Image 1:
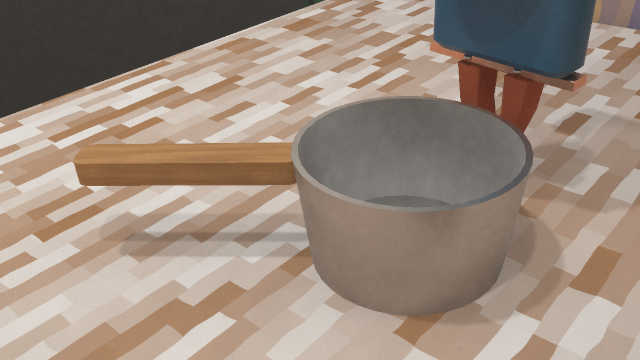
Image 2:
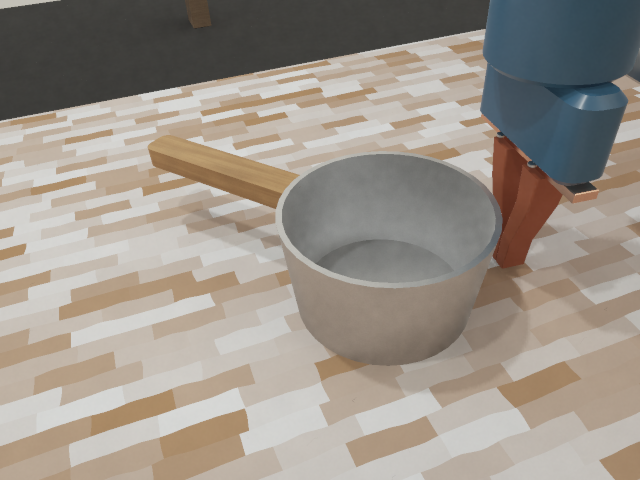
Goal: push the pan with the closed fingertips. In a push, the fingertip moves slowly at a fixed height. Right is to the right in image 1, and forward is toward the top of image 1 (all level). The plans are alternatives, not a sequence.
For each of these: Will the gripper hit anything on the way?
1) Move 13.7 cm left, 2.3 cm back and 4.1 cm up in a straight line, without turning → Yes.
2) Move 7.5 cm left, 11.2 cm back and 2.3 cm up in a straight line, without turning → Yes.
